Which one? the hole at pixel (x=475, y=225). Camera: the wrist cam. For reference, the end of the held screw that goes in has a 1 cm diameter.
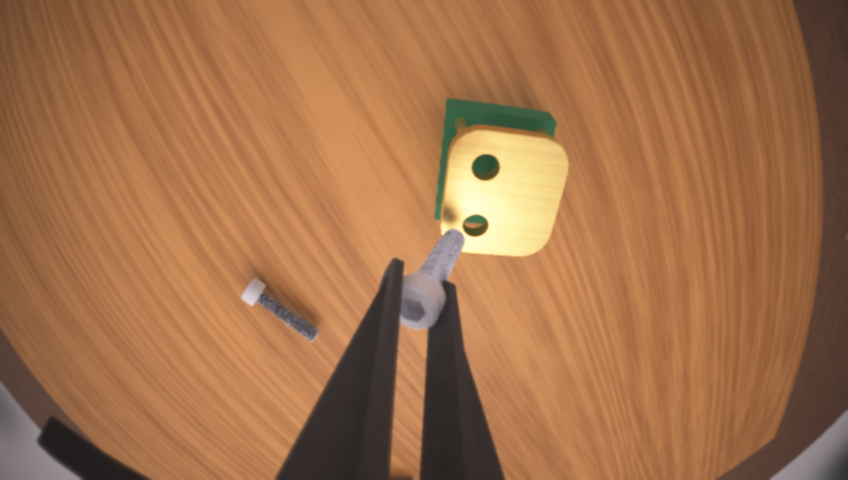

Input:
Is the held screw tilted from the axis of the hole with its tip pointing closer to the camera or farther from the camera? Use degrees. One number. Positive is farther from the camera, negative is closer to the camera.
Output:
+10

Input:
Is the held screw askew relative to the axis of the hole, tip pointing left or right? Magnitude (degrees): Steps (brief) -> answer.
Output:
Tip at x=454, y=239
50 mm back along its center line: x=412, y=308
If it were straight, that would be at x=461, y=330
The difference has a component of 44.9 px left
At about 3.43 px/mm, that's 44.9 / 3.43 = 13.1 mm
Its rear end leans asin(13.1 / 50) = 15° that way, so its tip points right
Answer: right, 15 deg

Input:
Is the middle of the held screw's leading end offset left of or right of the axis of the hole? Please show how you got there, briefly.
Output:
Tip at x=454, y=239, hole at x=475, y=225
Gap along the axis ≈ 8.2 mm
Pushed straight in, it lands at x=453, y=228
Its miss has a component of 22.6 px left
Scale that way ≈ 2.36 px/mm
Offset = 22.6 / 2.36 = 9.6 mm
Answer: left

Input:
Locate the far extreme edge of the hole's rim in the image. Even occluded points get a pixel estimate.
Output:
x=476, y=237

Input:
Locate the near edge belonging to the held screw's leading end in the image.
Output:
x=453, y=228

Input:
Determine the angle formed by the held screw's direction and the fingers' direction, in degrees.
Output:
18 deg

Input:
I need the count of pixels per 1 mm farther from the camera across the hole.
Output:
2.0

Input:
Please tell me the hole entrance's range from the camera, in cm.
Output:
15.4 cm

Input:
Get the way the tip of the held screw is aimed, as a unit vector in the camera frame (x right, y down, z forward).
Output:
[0.31, -0.39, 0.87]

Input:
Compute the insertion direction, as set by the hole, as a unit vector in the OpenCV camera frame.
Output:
[0.02, -0.52, 0.85]

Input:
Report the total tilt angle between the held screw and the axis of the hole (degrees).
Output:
18 deg
